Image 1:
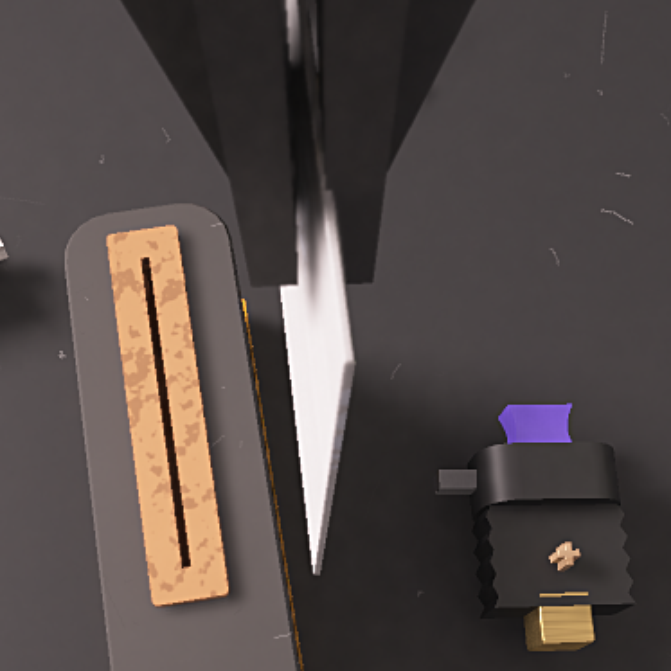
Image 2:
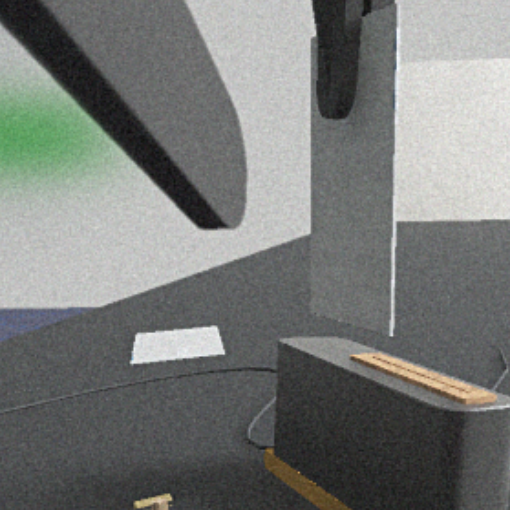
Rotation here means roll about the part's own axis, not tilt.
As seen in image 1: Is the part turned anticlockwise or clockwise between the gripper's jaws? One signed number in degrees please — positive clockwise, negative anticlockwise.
-4.6
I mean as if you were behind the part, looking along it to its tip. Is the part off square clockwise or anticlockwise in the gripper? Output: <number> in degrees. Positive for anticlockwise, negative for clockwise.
4.6
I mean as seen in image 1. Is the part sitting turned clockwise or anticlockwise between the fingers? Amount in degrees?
Anticlockwise, 4.6°
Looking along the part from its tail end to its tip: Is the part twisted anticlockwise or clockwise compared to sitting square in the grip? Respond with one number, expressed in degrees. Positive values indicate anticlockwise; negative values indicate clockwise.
4.6
